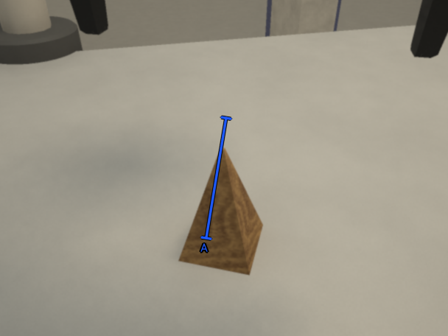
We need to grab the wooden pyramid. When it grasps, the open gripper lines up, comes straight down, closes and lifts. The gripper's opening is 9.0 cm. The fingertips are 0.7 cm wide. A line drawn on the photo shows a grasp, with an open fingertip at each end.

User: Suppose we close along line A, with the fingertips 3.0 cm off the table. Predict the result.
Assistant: It's held firmly, and lifts cleanly.
